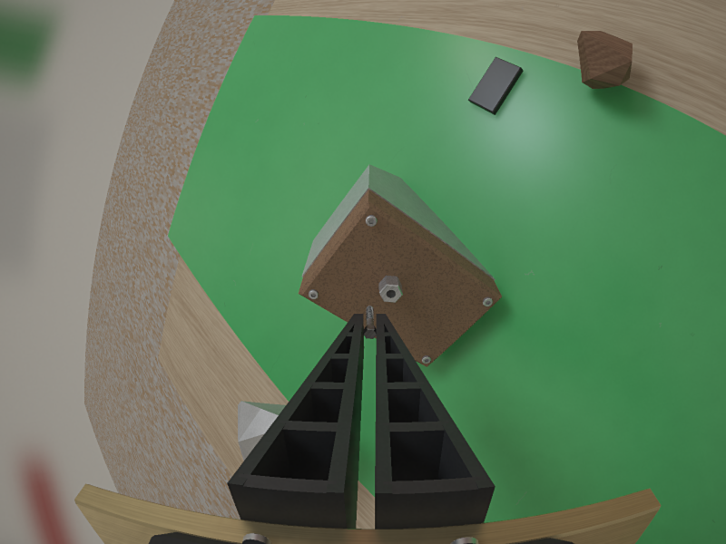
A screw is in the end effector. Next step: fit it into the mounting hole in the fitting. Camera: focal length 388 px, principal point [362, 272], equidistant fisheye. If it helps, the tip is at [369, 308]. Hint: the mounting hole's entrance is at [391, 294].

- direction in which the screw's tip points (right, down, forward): [0.01, -0.47, 0.88]
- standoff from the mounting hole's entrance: 8.0 mm
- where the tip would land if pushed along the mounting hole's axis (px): [370, 297]
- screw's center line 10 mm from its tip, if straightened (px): [369, 323]
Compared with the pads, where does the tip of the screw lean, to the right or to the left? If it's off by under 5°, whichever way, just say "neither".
neither
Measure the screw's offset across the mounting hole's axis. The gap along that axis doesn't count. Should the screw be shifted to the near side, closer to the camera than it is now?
Yes
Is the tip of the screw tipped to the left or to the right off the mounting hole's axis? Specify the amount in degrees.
1° left
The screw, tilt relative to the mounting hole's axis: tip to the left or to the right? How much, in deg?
1° left
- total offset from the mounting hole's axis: 9.2 mm
